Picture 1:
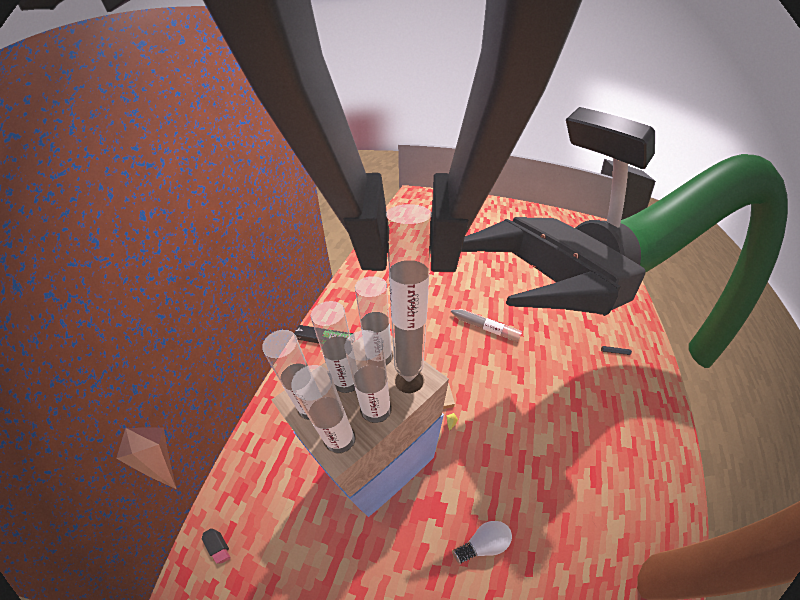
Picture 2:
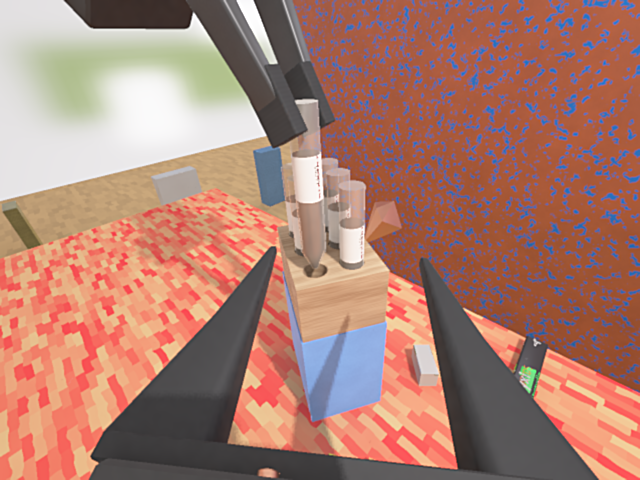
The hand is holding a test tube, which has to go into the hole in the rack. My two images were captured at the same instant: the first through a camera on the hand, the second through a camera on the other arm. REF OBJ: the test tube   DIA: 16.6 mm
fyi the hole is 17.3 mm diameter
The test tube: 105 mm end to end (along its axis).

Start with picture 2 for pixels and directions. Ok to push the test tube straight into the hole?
Yes. It's lined up and straight, so push it straight in.
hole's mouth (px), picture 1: [409, 380]
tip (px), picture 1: [408, 378]
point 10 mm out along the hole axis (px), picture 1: [409, 371]
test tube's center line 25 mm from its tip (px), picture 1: [408, 353]
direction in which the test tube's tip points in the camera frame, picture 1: [0.02, 0.74, 0.67]
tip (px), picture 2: [315, 267]
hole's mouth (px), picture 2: [315, 269]
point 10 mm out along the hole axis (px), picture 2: [314, 258]
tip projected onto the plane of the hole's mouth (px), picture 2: [315, 269]
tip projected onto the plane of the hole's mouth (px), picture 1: [408, 380]
